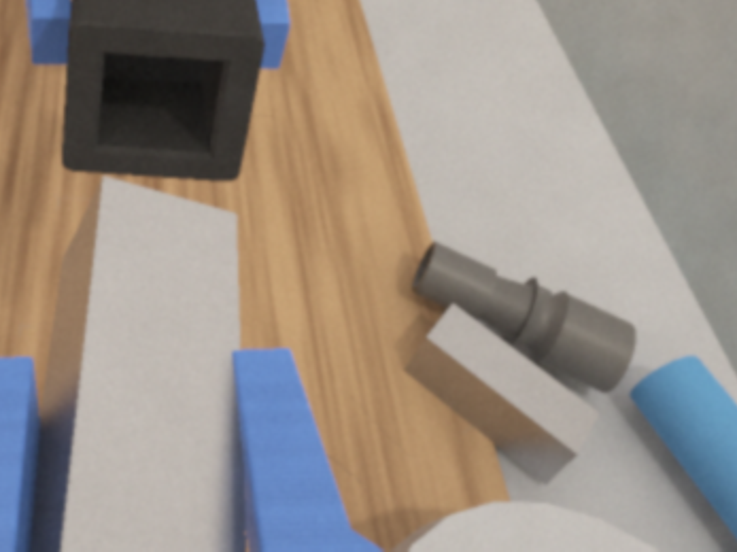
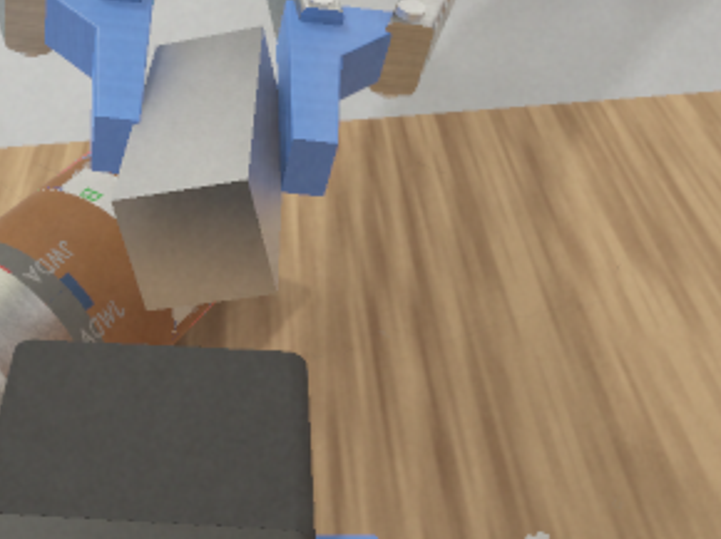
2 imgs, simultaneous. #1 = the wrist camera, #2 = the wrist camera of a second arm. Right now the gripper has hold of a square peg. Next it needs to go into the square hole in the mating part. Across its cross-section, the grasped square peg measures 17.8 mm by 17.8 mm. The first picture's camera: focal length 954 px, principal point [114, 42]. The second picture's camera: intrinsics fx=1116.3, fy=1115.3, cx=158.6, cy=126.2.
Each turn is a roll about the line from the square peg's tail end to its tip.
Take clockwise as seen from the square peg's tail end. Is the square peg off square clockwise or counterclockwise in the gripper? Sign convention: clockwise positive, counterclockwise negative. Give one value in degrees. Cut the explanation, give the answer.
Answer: 21

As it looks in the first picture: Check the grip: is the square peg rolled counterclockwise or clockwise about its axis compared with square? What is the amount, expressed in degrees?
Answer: Clockwise, 21°

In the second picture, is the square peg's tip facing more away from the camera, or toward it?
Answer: Toward
